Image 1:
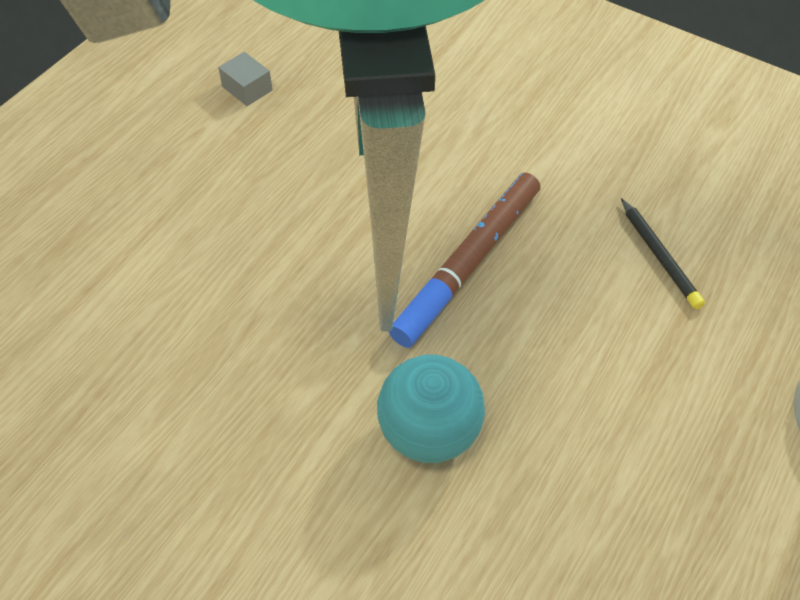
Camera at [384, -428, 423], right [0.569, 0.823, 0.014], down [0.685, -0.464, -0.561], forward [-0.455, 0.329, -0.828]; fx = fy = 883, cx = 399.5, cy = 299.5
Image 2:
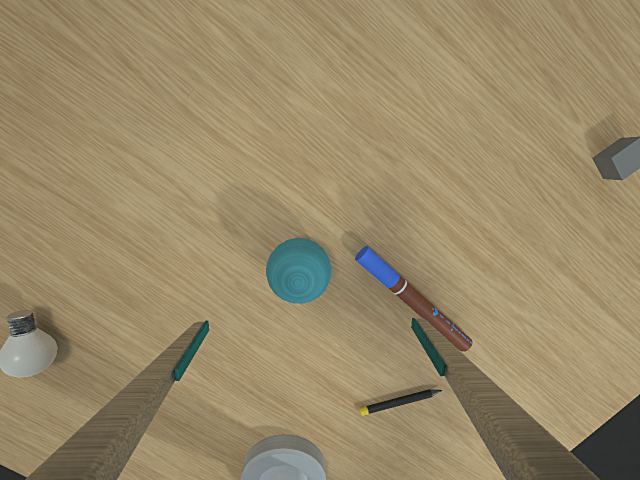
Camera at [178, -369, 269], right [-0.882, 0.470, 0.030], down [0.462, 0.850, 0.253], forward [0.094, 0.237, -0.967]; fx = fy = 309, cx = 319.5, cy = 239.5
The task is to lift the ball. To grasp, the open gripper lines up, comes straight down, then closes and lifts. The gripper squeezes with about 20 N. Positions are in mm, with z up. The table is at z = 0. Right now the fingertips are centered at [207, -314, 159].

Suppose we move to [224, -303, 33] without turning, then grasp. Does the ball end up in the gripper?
Yes

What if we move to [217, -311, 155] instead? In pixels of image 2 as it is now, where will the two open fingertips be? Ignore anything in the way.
[196, 335] and [390, 332]

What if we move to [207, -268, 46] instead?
[287, 295] and [389, 294]

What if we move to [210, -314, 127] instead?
[225, 293] and [387, 291]

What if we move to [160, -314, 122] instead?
[313, 245] and [474, 244]

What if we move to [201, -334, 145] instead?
[205, 262] and [395, 261]

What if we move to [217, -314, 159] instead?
[188, 335] and [390, 332]

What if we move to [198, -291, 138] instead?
[267, 332] and [435, 330]
